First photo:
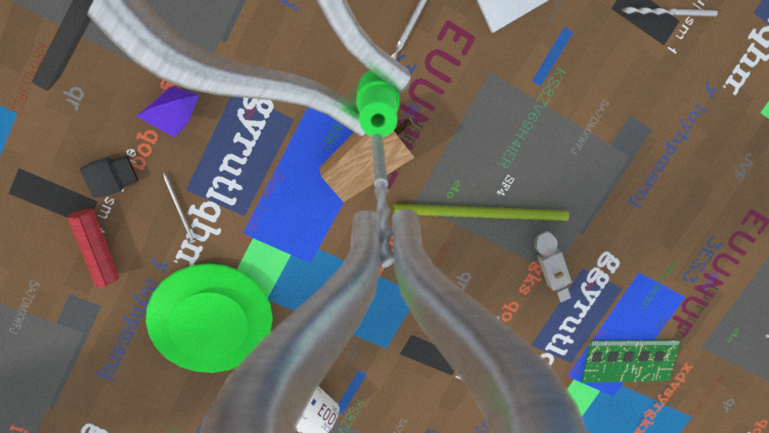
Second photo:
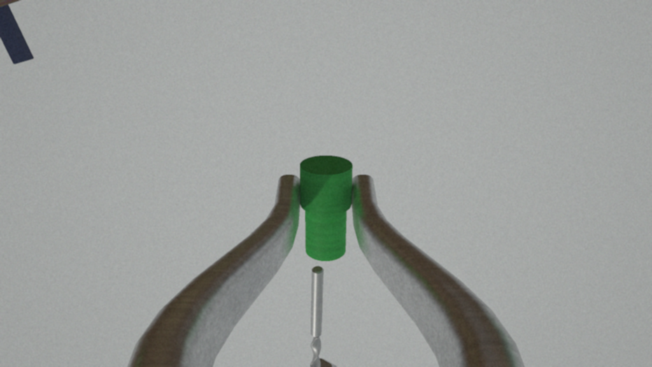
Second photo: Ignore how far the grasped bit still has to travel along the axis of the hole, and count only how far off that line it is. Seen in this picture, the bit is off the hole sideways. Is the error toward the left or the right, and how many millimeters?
Toward the left, 2.7 mm

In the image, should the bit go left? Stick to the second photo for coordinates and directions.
No

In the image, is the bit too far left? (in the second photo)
Yes

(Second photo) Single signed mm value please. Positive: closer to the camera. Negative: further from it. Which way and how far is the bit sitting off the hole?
-1.6

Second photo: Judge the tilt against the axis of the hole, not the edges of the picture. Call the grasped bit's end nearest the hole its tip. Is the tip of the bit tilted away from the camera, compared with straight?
No

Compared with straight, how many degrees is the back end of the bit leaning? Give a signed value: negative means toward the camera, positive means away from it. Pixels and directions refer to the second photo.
+4°
